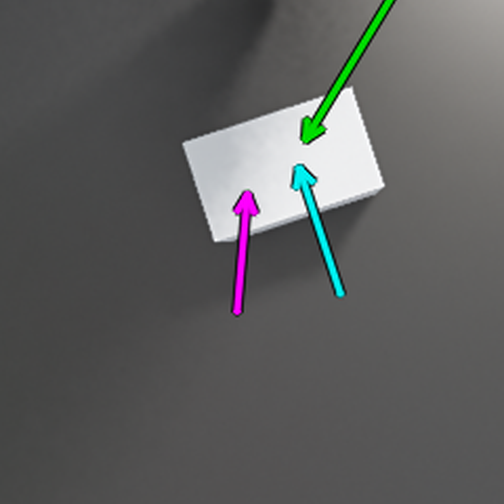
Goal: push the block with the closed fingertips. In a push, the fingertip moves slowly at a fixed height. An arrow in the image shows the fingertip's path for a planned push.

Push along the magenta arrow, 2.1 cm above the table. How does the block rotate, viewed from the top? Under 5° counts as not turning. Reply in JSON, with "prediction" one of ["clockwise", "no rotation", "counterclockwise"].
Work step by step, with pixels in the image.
The push goes from (237, 311) to (247, 194).
In the image, it goes mostly up.
The center of mass is at (286, 170).
The push's line passes left of the center of mass.
Pushing up, left of the center of mass, turns it clockwise.
Answer: {"prediction": "clockwise"}
